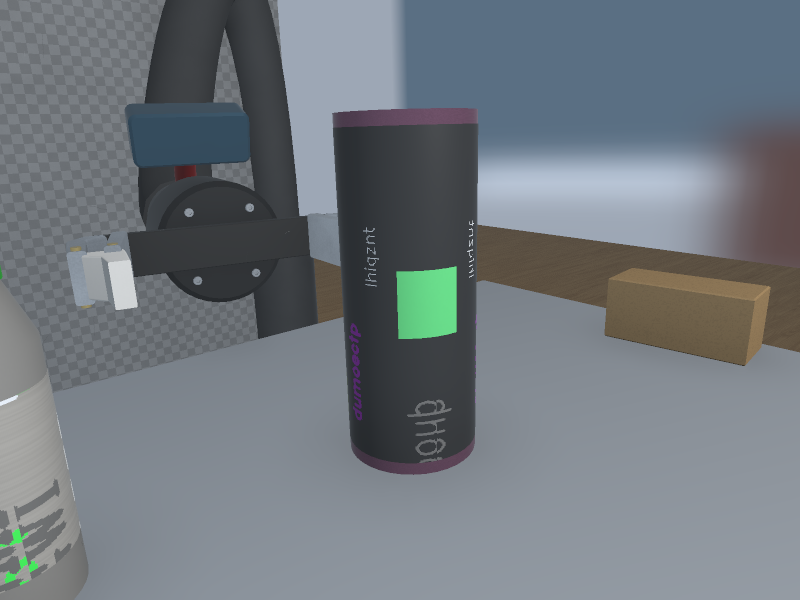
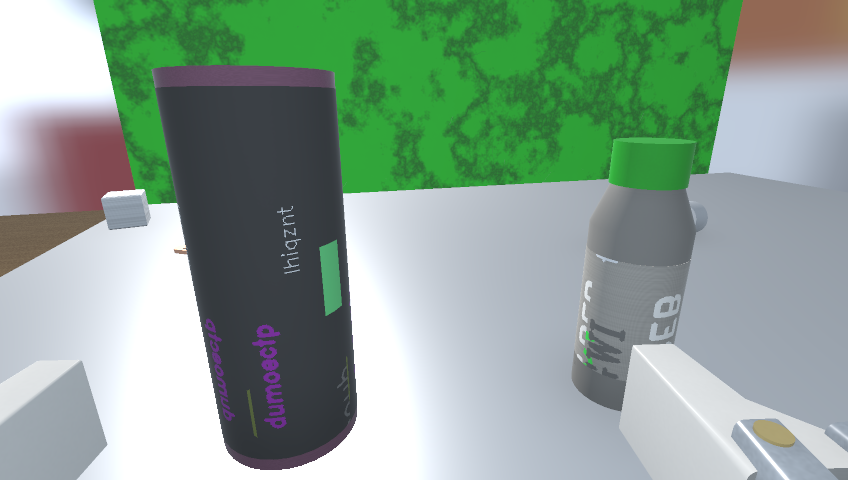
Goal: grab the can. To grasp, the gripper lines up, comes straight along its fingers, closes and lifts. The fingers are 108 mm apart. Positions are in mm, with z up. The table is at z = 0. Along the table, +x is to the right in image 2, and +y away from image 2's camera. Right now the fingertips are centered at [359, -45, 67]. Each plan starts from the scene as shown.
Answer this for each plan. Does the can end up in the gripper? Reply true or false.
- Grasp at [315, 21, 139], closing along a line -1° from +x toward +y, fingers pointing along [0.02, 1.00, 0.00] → true
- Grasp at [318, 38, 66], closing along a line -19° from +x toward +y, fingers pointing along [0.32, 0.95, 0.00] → true
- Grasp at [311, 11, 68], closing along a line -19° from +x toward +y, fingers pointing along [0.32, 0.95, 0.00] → false
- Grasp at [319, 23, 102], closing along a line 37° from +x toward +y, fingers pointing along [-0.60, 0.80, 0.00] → true
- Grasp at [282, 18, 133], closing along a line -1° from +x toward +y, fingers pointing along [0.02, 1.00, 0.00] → false
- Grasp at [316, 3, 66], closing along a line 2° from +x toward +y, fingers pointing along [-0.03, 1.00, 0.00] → false
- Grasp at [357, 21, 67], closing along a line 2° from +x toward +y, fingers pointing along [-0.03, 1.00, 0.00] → false
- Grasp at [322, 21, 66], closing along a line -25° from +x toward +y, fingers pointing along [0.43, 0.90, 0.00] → true
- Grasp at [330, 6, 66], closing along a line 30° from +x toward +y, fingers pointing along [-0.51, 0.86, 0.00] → false
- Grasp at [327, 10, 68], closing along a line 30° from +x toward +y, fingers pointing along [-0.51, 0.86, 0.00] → false
